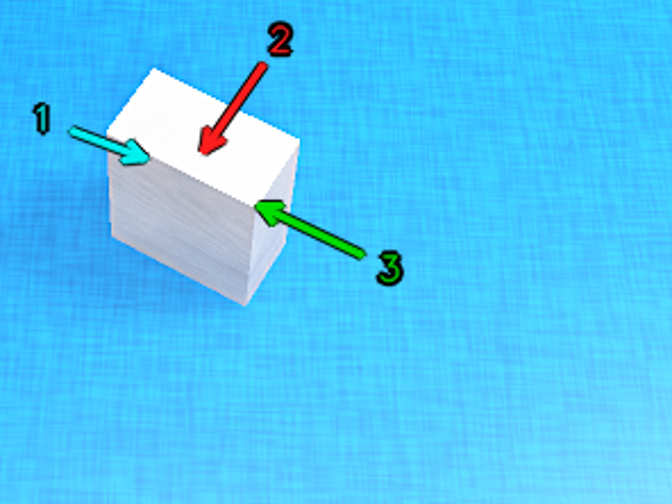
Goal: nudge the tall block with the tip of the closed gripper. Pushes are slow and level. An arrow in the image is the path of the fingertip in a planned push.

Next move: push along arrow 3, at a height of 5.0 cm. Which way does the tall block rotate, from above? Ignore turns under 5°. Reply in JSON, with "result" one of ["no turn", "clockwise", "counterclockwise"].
{"result": "no turn"}
